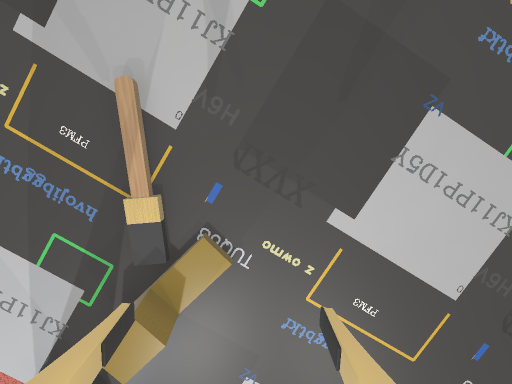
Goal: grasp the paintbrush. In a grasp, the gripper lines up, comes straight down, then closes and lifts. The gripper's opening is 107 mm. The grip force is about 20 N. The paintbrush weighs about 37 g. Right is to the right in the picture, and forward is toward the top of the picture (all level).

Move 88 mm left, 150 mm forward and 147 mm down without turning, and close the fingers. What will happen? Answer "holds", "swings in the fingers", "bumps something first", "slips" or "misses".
holds

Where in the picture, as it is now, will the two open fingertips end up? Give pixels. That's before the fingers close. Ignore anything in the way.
(90, 85) and (201, 89)

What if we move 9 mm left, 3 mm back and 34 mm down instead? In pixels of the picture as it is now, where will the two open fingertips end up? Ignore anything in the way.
(140, 288) and (295, 291)

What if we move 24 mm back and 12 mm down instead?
(144, 336) and (314, 340)

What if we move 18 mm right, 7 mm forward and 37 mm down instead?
(180, 273) and (333, 276)

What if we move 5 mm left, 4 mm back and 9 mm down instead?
(132, 309) and (308, 313)

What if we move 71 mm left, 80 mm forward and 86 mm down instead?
(79, 162) and (212, 166)

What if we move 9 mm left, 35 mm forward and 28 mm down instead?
(133, 237) and (297, 242)
